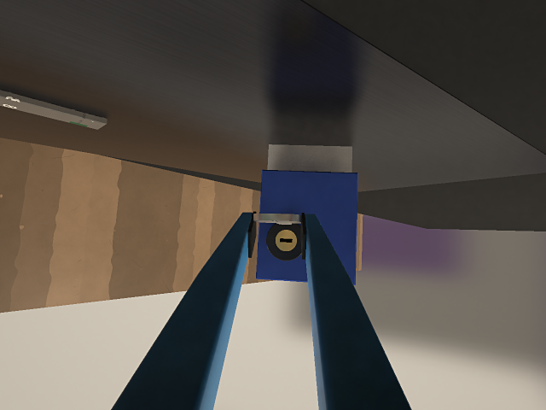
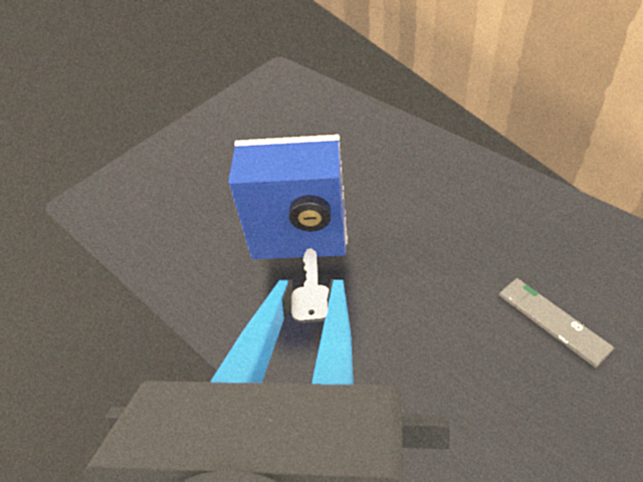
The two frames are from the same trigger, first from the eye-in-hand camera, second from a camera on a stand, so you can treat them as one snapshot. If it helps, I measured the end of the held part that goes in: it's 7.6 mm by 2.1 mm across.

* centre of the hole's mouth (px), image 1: [286, 240]
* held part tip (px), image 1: [286, 222]
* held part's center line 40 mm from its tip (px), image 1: [277, 218]
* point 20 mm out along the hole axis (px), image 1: [284, 240]
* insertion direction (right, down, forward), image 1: [0.09, 0.11, 0.99]
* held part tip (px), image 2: [309, 249]
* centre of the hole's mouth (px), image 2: [309, 218]
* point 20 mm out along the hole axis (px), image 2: [308, 243]
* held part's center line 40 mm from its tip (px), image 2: [311, 305]
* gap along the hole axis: 0.0162 m
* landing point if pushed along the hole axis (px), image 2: [310, 229]
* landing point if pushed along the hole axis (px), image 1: [288, 224]
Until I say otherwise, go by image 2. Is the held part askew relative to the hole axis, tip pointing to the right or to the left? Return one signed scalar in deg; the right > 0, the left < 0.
-3
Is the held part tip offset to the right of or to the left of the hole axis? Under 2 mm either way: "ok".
ok
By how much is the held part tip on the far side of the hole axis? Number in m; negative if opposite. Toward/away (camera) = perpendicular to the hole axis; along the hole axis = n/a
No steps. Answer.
+0.0104
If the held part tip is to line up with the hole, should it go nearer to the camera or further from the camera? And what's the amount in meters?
nearer, 0.0104 m
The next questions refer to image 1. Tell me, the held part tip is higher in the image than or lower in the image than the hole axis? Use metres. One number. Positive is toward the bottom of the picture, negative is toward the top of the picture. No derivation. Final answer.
-0.0103
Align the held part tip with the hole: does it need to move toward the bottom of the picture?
yes
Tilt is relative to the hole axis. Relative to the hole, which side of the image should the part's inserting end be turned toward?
Left
